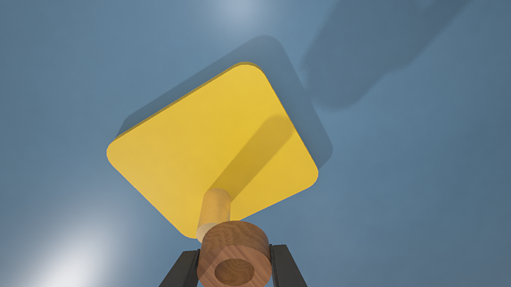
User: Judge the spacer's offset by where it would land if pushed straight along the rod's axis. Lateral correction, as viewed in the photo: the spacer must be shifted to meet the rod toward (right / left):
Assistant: Left

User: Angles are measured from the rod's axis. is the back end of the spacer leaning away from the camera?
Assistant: no

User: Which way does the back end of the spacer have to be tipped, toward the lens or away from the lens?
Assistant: Away from the lens
